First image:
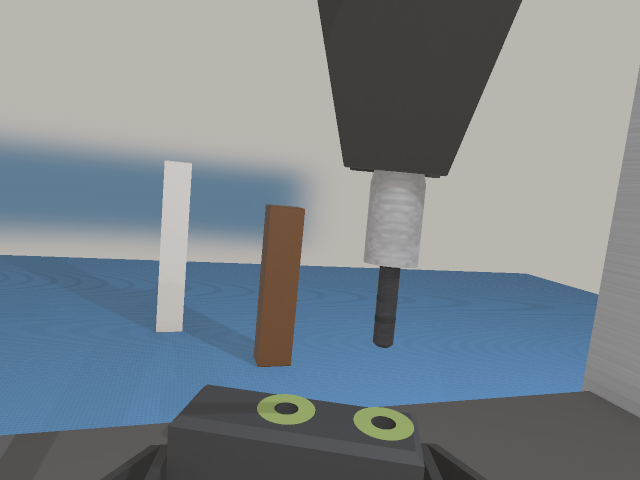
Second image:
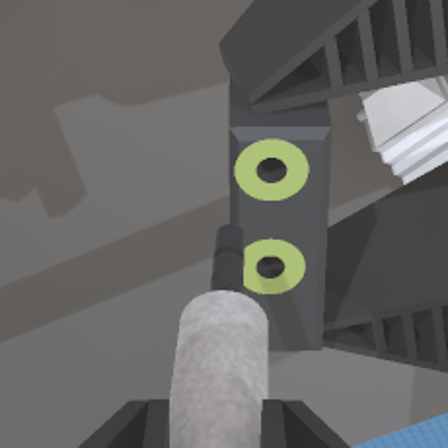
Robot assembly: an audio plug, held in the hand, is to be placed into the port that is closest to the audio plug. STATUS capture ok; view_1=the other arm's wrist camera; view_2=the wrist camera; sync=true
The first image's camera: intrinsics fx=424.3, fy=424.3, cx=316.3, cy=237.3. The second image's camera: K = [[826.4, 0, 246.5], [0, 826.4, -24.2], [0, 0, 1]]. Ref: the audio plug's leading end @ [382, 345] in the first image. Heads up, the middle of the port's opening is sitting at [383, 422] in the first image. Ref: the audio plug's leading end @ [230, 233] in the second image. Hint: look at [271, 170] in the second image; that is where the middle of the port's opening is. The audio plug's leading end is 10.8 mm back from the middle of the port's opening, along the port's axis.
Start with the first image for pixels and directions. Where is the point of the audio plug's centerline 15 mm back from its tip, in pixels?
[391, 257]

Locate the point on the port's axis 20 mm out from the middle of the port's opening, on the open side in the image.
[395, 301]

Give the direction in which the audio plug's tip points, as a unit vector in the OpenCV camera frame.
[-0.08, 0.99, 0.07]

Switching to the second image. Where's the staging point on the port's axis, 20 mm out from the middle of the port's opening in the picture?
[279, 282]

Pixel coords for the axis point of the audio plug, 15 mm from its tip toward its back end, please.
[223, 332]

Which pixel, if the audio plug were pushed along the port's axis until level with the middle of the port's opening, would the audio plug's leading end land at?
[231, 177]

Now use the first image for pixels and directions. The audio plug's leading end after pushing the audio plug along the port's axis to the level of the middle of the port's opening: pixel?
[376, 405]

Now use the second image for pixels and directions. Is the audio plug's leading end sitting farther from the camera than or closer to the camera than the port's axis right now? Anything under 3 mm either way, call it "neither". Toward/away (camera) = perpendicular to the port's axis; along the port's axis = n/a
neither

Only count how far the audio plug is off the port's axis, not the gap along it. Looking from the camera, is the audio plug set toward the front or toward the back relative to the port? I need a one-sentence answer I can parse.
It is set toward the back.

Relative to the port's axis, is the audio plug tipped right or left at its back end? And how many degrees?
2° left

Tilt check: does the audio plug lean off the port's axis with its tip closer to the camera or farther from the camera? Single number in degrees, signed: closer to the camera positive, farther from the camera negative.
0

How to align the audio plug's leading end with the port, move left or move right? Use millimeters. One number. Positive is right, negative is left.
5.3

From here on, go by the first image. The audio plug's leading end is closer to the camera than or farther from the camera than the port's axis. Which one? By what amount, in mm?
5.2 mm farther

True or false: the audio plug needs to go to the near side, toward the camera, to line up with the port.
True

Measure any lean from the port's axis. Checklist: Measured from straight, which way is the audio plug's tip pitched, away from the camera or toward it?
The tip is pitched 2° toward the camera.
